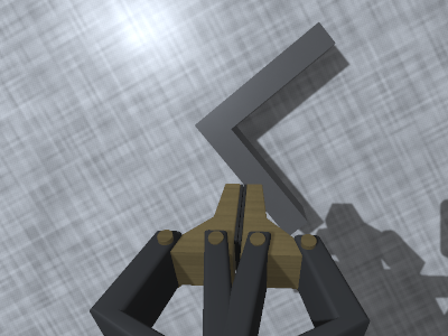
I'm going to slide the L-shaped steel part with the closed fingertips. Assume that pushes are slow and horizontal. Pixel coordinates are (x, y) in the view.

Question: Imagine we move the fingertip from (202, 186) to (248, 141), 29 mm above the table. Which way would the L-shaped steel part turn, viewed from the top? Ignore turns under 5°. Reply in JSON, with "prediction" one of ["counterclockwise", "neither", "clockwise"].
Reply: {"prediction": "neither"}
